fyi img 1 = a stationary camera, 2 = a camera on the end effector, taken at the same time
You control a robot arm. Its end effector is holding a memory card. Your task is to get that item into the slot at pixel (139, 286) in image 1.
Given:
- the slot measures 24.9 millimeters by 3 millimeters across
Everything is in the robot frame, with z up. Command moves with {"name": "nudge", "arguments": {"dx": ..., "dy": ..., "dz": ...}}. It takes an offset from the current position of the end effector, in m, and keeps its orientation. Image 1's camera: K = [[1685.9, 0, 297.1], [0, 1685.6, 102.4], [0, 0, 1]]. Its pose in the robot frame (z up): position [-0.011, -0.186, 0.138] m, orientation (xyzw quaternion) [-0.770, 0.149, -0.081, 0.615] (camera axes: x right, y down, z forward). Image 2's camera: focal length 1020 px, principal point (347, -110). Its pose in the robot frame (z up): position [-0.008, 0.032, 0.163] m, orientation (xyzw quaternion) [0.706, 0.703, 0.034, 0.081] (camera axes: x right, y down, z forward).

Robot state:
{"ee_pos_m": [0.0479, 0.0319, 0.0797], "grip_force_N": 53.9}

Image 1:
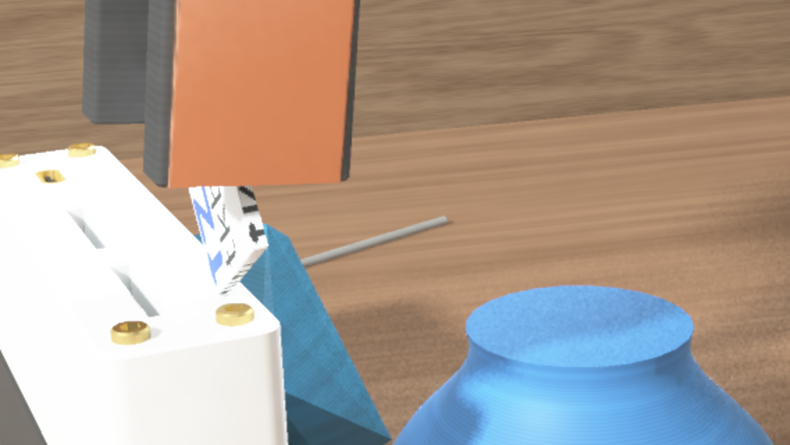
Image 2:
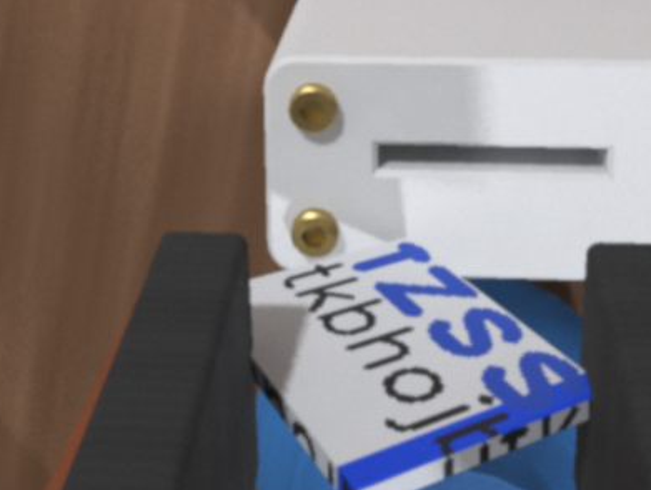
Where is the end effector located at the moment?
[0.0479, 0.0319, 0.0797]

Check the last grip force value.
53.9 N

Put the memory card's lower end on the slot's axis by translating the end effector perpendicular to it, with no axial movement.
{"name": "nudge", "arguments": {"dx": -0.0098, "dy": 0.0193, "dz": 0.0000}}
